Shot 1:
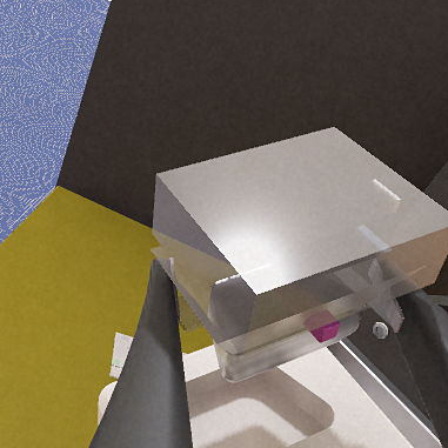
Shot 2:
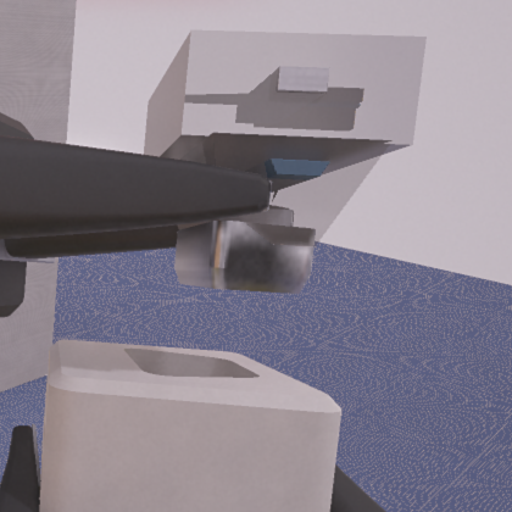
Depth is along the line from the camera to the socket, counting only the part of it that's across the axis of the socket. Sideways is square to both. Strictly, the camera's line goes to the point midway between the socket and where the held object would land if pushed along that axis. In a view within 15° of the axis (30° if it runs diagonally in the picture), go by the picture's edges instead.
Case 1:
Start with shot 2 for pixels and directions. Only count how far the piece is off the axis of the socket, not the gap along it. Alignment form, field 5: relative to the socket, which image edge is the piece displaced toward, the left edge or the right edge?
Right edge

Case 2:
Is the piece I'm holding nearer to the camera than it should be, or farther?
It's nearer than it should be.

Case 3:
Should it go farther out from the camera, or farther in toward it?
Farther out from the camera, 6.4 mm.
